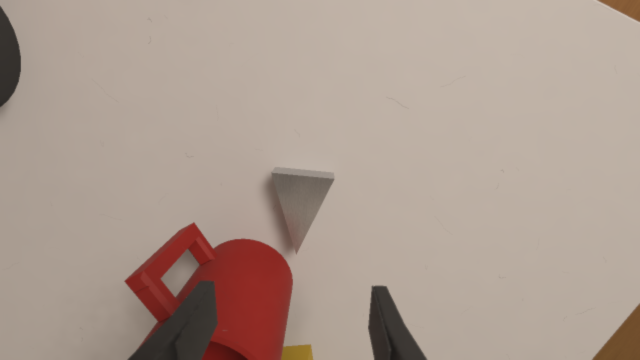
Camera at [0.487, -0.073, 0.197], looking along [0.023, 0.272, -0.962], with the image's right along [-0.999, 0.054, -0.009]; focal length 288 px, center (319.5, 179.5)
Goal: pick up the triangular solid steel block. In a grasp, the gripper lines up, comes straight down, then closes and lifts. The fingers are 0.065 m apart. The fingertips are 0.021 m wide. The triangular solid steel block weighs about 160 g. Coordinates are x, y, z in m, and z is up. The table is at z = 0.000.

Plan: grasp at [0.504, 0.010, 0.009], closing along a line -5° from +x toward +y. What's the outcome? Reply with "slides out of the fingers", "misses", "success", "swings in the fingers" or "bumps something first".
success
